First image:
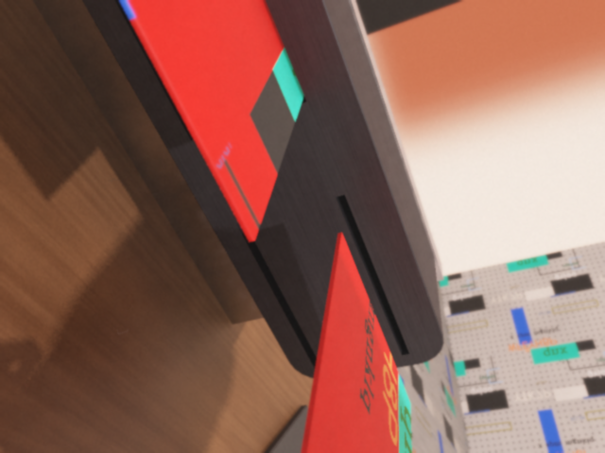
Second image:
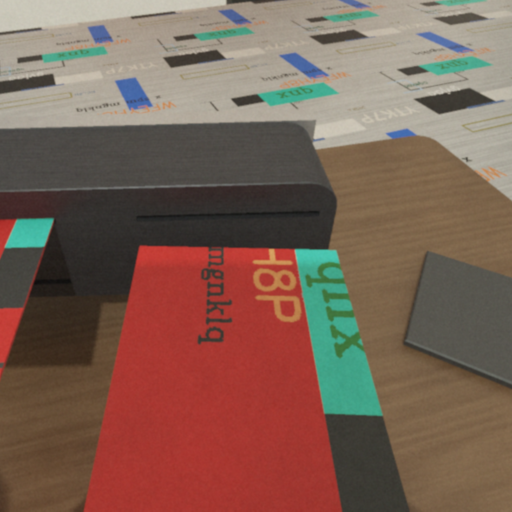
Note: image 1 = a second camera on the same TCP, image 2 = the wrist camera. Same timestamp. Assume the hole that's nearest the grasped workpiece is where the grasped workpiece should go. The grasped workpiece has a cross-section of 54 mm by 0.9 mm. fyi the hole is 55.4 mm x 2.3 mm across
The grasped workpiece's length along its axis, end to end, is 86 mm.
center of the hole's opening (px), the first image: [376, 282]
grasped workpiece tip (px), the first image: [377, 324]
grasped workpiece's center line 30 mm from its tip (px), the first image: [373, 426]
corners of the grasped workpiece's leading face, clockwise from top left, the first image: [340, 237], [344, 236], [408, 398], [405, 398]
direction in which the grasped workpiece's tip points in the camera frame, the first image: [0.14, -0.50, 0.86]
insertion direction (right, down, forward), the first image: [0.12, -0.56, 0.82]
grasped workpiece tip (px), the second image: [236, 248]
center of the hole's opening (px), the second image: [227, 216]
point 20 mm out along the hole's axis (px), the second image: [233, 264]
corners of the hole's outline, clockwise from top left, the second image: [136, 215], [319, 210], [318, 216], [137, 221]
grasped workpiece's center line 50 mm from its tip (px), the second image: [242, 432]
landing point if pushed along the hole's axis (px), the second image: [232, 215]
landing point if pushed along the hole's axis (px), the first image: [378, 286]

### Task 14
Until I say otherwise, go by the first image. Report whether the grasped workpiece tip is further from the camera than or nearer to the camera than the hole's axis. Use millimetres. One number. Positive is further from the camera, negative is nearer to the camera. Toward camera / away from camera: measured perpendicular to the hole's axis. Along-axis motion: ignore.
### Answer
1.2

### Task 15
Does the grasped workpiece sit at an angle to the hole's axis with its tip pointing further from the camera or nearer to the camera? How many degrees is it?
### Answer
further, 4.0 degrees

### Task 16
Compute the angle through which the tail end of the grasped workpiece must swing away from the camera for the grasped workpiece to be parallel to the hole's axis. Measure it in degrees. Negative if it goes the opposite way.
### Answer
4.0

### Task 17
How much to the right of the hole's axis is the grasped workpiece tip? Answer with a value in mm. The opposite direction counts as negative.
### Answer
0.6
